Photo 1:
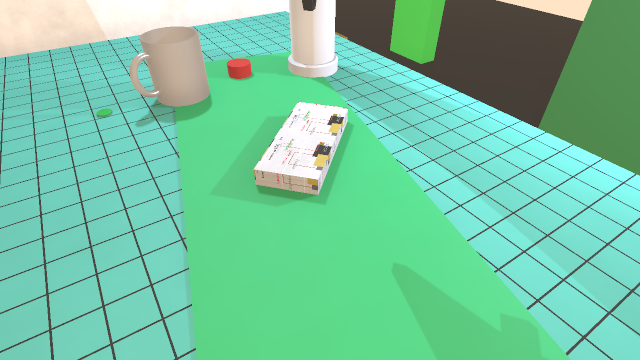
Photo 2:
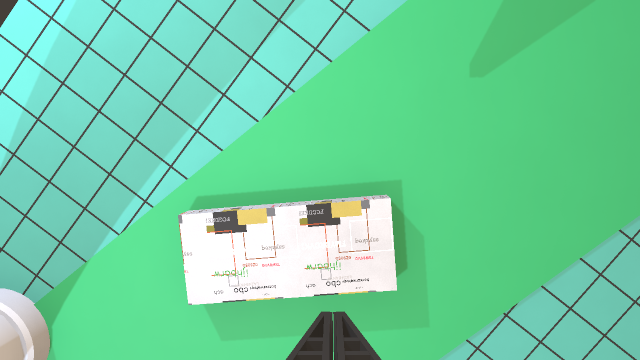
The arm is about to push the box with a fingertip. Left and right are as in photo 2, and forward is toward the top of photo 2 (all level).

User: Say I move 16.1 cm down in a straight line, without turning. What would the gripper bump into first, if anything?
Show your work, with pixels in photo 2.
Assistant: Path of the gripper's tip: (333, 323) to (331, 226)
Height above the table: 17.5 cm to 1.4 cm
After 15.5 cm, a finger hits the box at (332, 222).
Answer: The box
